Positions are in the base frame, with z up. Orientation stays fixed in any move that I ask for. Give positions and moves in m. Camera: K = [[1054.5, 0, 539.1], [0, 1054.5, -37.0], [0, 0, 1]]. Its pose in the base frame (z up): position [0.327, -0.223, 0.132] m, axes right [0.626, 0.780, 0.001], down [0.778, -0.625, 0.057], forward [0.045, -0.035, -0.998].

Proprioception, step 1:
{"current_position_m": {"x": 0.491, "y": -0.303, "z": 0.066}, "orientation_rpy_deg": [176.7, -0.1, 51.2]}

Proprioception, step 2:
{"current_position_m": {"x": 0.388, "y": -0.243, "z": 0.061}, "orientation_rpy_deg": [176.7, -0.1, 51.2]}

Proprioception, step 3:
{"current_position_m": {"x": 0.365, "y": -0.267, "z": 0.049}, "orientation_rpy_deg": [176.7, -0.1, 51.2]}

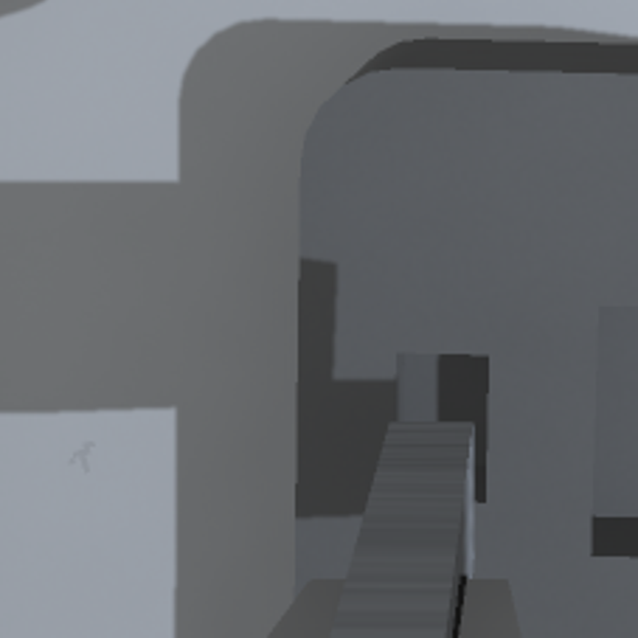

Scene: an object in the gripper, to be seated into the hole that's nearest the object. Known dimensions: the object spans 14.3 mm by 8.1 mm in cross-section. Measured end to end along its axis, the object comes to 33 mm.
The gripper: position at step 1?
{"x": 0.491, "y": -0.303, "z": 0.066}

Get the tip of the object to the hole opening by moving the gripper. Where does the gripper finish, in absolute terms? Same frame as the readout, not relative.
{"x": 0.363, "y": -0.266, "z": 0.042}
